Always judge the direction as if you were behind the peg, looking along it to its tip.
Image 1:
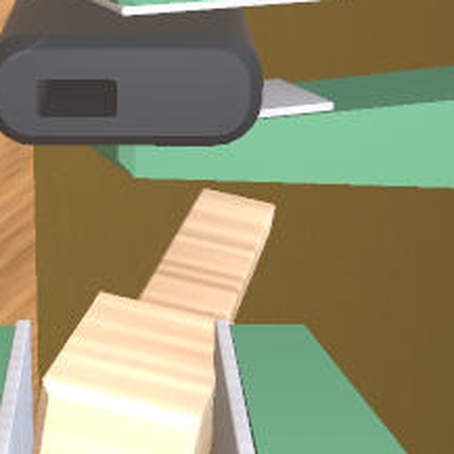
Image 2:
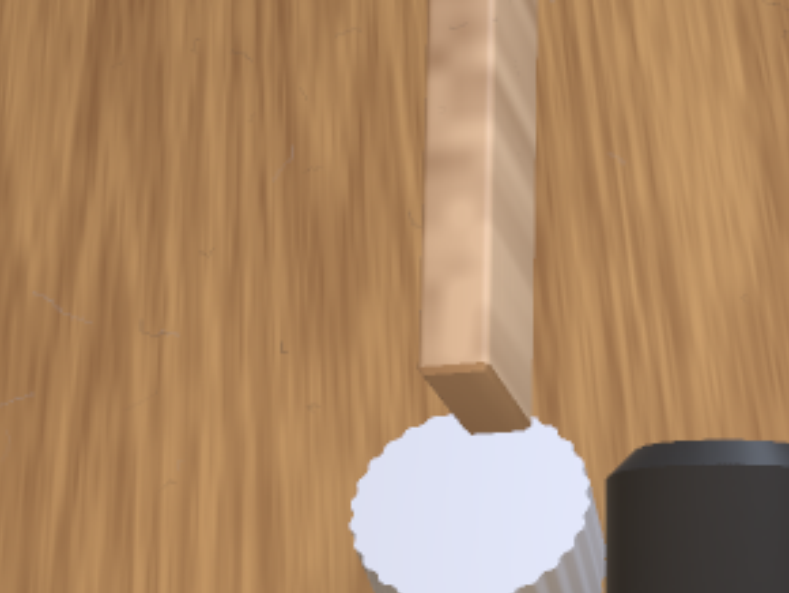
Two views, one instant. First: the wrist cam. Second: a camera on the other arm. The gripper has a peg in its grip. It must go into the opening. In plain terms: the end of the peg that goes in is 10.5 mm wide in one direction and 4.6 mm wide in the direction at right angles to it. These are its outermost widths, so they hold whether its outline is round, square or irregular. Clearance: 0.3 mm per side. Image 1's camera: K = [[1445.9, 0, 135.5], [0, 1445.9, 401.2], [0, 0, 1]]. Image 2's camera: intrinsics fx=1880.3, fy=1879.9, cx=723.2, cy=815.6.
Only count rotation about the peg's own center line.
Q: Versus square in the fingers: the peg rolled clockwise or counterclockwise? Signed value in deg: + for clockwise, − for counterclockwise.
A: 9

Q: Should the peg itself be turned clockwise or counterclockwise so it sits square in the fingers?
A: Counterclockwise
